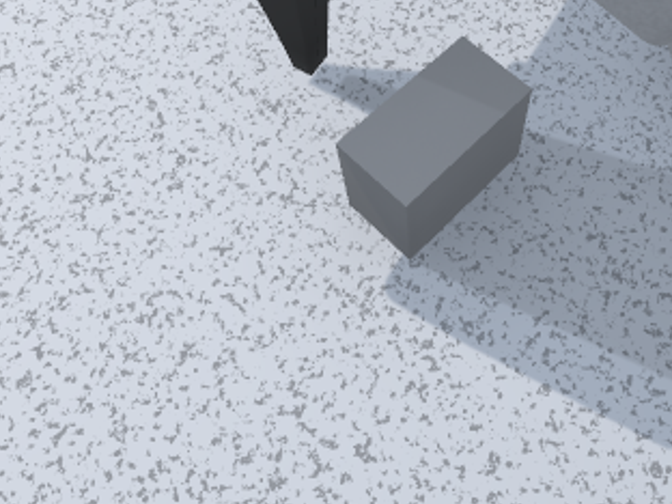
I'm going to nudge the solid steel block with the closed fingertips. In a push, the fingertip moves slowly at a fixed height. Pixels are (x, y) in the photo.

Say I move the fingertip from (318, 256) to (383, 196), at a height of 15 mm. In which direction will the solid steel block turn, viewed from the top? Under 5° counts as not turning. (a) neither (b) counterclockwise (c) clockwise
a
